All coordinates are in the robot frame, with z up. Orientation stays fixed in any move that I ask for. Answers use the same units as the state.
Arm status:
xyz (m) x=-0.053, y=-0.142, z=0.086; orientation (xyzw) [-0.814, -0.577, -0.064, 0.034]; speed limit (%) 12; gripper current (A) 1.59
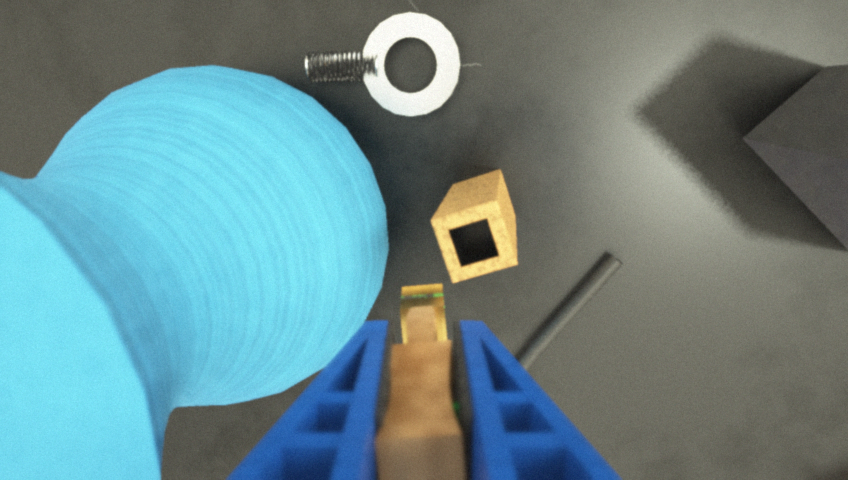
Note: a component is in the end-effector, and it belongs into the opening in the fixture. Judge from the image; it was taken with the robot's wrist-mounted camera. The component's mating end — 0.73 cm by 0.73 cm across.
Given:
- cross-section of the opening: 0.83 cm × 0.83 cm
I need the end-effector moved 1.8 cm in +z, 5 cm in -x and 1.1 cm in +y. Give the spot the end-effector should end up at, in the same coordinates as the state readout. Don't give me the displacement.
x=-0.103, y=-0.131, z=0.104
